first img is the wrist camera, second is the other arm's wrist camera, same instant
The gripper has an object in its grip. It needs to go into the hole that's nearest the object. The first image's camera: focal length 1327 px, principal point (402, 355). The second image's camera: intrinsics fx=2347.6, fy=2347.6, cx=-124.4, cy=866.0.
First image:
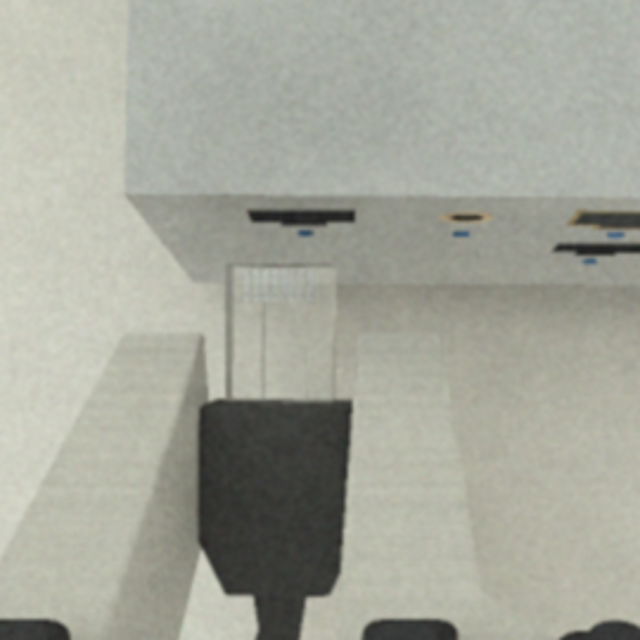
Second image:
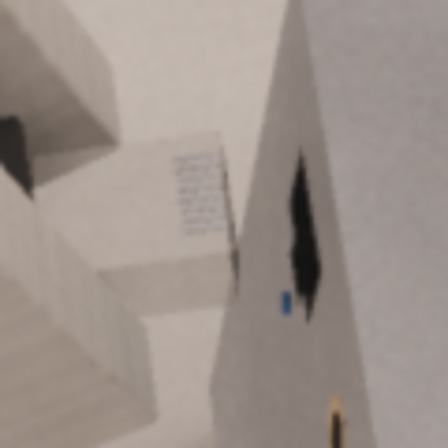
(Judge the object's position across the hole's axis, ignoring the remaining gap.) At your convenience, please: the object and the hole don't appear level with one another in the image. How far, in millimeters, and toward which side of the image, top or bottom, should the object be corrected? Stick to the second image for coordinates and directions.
Toward the bottom, 1.8 mm
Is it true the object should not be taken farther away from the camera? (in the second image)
Yes
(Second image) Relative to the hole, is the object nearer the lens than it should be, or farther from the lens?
Farther
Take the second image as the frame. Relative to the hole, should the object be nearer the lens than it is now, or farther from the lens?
Nearer
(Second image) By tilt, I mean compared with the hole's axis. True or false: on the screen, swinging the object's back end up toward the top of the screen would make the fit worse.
False
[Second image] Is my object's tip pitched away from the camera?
No.
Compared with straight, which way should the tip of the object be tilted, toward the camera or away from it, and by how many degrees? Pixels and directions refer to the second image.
Away from the camera, 6°
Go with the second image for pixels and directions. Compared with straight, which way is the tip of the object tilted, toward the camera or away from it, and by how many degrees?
Toward the camera, 6°
